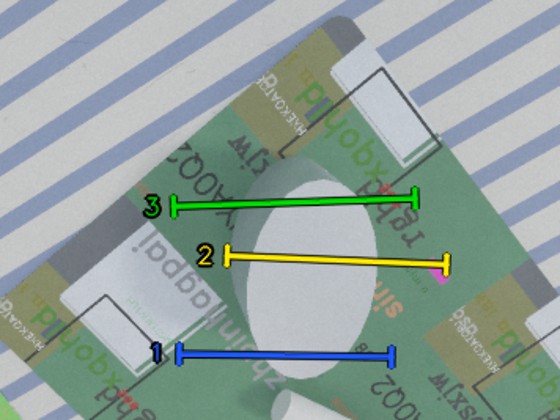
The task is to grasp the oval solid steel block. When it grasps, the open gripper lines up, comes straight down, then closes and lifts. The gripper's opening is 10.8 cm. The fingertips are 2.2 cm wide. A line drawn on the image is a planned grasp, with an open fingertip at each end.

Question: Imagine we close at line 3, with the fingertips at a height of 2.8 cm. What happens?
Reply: It slips out of the fingers as they lift.
